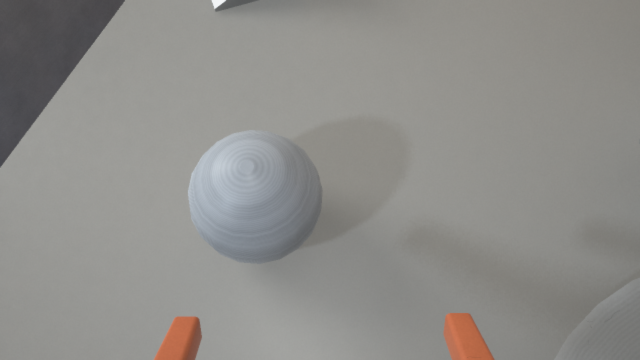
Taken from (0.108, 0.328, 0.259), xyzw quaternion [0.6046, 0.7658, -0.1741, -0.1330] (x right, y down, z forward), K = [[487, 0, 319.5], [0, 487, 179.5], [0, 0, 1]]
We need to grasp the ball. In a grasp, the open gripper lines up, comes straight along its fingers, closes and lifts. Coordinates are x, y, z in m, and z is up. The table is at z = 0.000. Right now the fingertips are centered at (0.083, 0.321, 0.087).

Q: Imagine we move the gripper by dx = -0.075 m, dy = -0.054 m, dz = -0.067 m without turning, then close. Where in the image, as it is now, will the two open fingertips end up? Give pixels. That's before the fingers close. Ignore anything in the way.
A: (180, 183) and (334, 181)

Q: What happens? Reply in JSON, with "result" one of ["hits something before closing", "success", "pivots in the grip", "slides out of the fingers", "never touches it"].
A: {"result": "success"}
